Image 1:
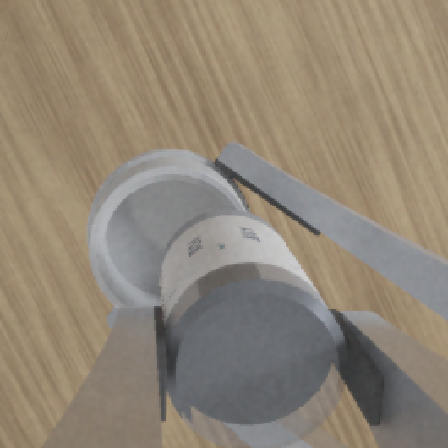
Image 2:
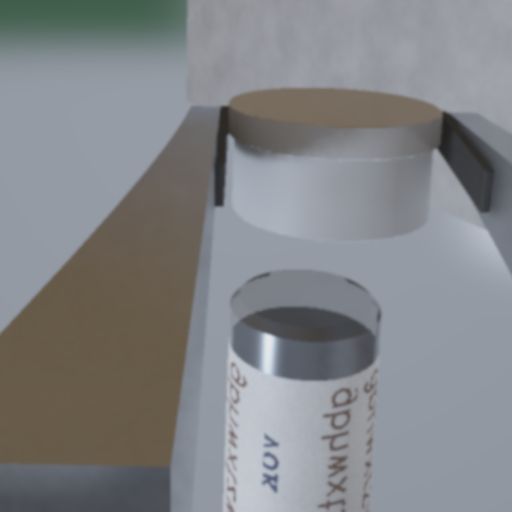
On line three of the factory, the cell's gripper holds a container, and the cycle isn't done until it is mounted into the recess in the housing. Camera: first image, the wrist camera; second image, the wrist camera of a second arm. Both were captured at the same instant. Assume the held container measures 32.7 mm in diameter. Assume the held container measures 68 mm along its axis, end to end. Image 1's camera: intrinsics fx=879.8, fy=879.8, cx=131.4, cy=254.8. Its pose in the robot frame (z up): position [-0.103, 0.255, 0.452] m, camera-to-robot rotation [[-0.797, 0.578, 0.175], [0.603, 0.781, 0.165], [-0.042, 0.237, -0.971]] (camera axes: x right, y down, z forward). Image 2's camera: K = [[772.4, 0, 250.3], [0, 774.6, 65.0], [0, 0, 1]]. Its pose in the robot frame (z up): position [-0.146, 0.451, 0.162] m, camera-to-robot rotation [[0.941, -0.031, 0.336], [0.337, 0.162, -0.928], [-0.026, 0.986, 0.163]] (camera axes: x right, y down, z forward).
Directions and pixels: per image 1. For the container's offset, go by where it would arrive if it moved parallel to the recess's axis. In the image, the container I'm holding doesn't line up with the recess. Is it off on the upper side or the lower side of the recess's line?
lower

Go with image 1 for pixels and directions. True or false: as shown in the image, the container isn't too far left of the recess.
True

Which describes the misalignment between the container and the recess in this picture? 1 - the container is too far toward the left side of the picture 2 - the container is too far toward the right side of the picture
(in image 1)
2

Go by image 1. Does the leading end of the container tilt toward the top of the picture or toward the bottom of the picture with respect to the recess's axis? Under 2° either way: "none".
none

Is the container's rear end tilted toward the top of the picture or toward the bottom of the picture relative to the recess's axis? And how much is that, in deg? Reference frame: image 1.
0.6° up

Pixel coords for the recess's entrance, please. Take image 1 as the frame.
(171, 248)

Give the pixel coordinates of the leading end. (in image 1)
(224, 271)

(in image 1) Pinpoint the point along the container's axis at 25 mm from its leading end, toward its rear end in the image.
(234, 300)

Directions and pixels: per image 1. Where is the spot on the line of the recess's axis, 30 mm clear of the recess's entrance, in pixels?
(175, 280)

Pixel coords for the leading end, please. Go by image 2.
(305, 295)

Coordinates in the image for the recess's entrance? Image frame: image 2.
(329, 207)

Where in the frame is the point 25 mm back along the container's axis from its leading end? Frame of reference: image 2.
(300, 403)

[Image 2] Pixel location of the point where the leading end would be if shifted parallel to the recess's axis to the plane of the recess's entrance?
(309, 224)

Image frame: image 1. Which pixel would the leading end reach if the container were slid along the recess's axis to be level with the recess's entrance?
(219, 255)
